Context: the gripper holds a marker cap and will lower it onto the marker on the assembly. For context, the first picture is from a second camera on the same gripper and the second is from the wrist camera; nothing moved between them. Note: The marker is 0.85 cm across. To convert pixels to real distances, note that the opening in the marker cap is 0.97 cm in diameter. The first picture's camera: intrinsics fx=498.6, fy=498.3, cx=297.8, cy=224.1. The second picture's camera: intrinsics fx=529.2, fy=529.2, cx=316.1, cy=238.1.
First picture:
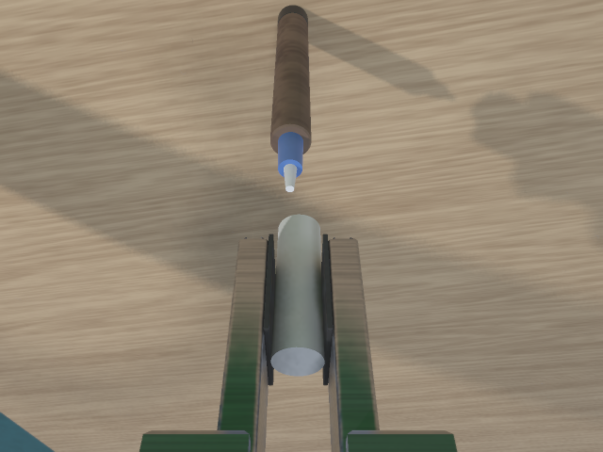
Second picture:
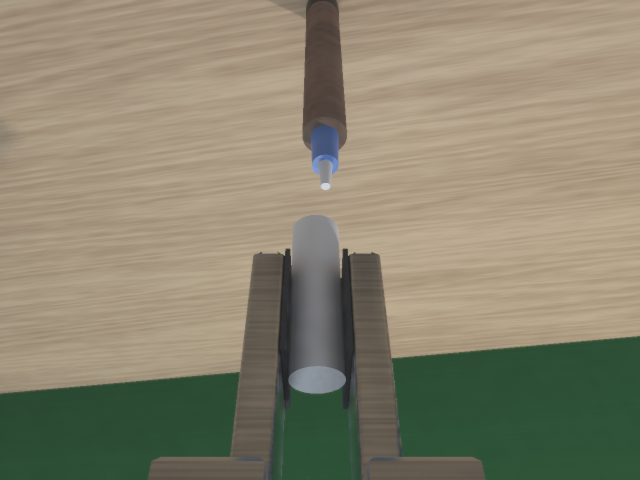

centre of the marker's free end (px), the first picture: (289, 189)
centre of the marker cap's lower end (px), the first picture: (299, 229)
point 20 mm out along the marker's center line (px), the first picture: (289, 238)
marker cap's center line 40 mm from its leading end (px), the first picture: (297, 357)
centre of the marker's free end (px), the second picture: (325, 186)
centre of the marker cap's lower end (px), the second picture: (315, 230)
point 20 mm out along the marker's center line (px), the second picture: (326, 238)
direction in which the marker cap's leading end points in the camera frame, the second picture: [-0.01, -0.74, 0.67]
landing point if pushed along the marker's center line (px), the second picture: (315, 186)
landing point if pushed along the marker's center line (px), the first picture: (299, 188)
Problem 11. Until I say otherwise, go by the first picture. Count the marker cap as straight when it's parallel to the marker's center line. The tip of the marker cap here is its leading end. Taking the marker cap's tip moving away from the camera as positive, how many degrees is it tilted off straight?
2°
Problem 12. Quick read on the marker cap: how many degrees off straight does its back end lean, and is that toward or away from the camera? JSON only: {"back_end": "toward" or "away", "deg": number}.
{"back_end": "toward", "deg": 2}
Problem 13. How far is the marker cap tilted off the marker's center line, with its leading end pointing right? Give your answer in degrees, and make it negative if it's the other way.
1
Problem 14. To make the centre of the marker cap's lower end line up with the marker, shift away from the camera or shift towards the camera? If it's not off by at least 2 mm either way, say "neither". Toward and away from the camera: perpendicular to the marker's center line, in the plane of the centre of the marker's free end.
neither
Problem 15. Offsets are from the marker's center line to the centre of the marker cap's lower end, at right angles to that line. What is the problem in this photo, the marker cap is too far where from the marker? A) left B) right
B
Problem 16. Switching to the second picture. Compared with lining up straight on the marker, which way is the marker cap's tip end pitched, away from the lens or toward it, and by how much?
Toward the lens, 2°
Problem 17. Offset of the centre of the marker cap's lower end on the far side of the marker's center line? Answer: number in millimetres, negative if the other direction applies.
0.2
